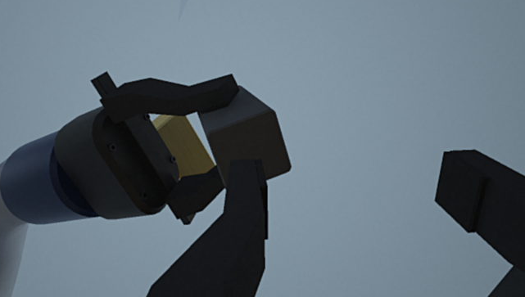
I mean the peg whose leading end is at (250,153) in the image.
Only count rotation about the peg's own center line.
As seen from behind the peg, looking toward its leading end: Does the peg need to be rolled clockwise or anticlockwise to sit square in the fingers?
clockwise
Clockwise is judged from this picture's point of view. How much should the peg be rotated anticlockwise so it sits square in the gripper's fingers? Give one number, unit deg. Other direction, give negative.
8
